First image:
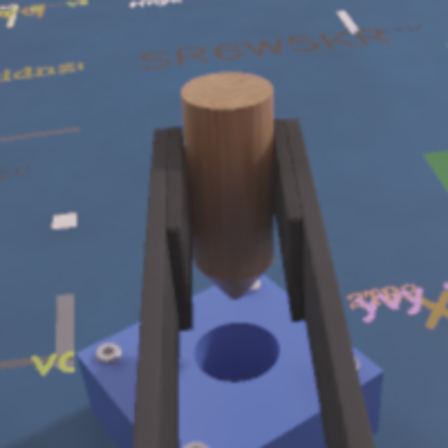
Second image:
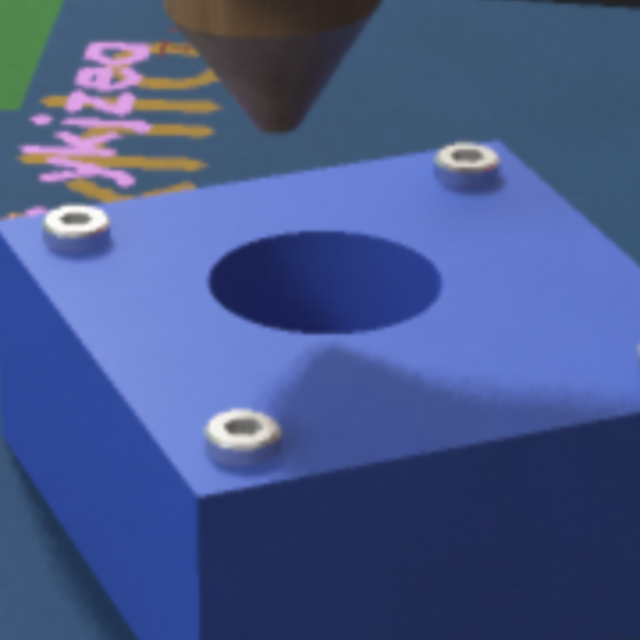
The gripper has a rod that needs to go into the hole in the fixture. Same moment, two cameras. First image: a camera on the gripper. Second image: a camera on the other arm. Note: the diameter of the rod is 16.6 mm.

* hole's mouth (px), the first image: (236, 351)
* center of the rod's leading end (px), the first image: (235, 295)
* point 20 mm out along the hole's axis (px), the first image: (230, 280)
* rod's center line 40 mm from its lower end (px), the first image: (228, 121)
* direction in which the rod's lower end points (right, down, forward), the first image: [0.02, 0.86, 0.51]
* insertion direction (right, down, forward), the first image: [0.04, 0.83, 0.55]
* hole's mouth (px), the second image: (324, 281)
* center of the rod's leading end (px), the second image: (278, 125)
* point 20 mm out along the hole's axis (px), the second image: (329, 41)
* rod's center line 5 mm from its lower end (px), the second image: (275, 63)
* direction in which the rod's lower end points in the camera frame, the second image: [0.05, 0.85, 0.53]
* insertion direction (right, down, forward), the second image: [0.01, 0.83, 0.56]
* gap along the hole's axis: 0.0125 m
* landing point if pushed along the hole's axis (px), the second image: (276, 272)
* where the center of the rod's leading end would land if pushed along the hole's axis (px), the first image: (239, 338)

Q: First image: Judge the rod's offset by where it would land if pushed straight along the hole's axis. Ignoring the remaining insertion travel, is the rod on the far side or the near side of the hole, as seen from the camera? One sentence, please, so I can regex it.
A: It is on the far side.

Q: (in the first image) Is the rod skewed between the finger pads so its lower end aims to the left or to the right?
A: left

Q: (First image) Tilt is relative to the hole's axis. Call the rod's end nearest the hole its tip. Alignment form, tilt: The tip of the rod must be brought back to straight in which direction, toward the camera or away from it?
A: The tip must be brought back 3° away from the camera.
